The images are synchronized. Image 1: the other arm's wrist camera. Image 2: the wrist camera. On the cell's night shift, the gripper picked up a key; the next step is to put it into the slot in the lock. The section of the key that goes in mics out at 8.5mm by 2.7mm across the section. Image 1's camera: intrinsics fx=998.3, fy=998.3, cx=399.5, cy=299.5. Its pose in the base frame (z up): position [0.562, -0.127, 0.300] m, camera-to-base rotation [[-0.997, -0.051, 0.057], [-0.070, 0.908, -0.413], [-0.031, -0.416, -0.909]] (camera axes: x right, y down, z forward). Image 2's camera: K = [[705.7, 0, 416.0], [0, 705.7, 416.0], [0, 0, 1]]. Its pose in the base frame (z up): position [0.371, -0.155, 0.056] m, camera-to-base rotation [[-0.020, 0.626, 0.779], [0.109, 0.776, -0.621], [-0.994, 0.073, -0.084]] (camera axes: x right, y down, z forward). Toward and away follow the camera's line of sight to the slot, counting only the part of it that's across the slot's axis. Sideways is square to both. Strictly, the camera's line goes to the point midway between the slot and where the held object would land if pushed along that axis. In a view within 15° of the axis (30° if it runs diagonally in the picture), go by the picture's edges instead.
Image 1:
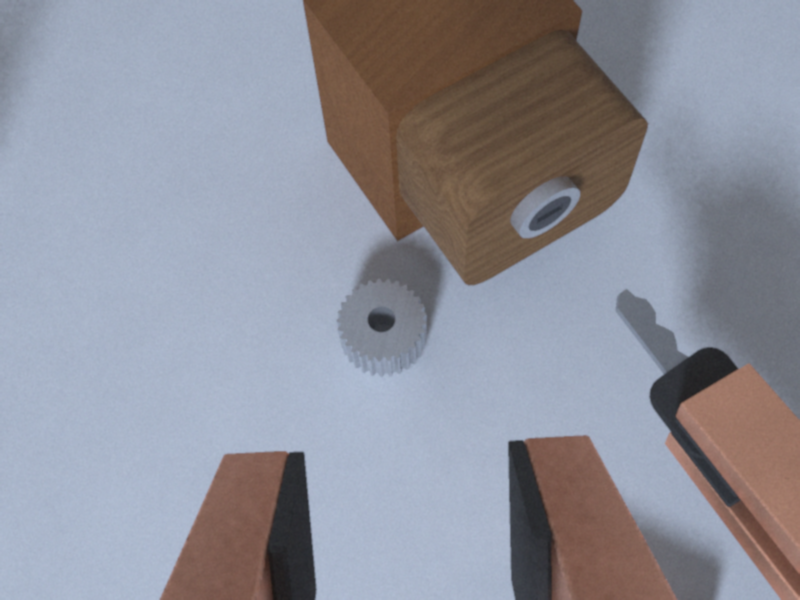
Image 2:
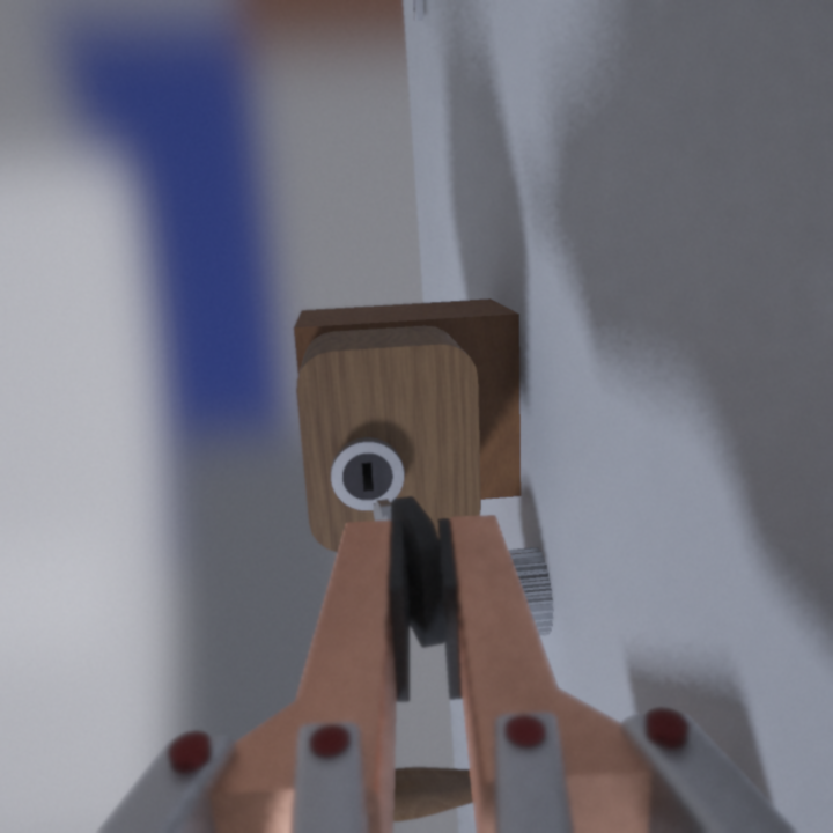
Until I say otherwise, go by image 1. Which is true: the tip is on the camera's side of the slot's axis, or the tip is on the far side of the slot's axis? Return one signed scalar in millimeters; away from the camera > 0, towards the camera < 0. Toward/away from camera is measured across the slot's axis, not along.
2.8
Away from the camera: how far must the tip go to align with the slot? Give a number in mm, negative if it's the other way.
-2.8
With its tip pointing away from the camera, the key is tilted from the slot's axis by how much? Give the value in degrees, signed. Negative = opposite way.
-9
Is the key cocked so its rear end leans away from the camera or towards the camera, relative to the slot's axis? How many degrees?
9 degrees away
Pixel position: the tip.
(621, 292)
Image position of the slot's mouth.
(549, 213)
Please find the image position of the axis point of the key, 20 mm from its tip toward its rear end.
(667, 352)
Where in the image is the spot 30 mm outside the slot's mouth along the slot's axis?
(614, 295)
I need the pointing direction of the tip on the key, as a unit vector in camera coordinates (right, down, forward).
[-0.57, -0.80, 0.21]
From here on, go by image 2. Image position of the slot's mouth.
(367, 476)
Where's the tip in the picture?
(378, 507)
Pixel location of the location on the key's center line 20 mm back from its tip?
(397, 537)
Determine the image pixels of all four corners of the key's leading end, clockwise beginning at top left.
(372, 503), (383, 501), (384, 511), (373, 513)
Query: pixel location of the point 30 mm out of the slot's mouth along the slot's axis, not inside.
(371, 519)
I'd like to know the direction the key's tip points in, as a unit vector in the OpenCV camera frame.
[-0.25, -0.20, 0.95]
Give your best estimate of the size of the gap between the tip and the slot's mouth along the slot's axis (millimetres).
29.8
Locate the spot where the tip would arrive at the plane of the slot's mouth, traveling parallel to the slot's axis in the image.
(373, 466)
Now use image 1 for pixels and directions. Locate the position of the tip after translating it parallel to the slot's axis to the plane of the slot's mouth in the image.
(557, 211)
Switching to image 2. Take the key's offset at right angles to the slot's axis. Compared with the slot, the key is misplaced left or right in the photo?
Right
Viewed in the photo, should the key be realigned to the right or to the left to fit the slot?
Left
